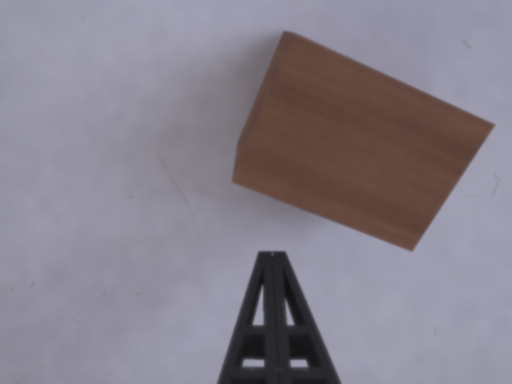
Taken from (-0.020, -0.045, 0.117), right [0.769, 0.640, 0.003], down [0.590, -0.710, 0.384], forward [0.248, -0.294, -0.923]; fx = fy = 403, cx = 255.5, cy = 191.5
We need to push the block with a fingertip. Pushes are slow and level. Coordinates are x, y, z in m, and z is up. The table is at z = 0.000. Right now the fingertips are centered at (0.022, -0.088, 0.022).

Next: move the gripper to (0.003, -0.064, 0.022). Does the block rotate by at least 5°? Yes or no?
Yes

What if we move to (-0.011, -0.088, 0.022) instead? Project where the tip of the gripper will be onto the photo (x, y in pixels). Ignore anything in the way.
(172, 188)
